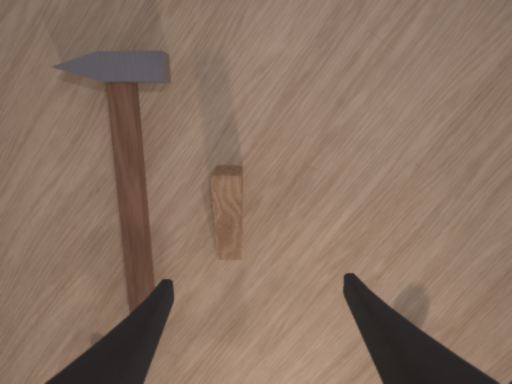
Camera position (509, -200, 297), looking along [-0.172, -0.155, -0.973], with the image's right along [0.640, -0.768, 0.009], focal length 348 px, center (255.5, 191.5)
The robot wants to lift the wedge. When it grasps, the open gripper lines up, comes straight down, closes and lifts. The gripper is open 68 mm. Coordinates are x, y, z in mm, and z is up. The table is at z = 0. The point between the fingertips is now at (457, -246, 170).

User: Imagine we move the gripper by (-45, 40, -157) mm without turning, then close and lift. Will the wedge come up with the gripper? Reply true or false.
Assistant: false

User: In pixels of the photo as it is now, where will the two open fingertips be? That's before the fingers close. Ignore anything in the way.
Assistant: (145, 205) and (225, 203)

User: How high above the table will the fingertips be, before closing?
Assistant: 14 mm
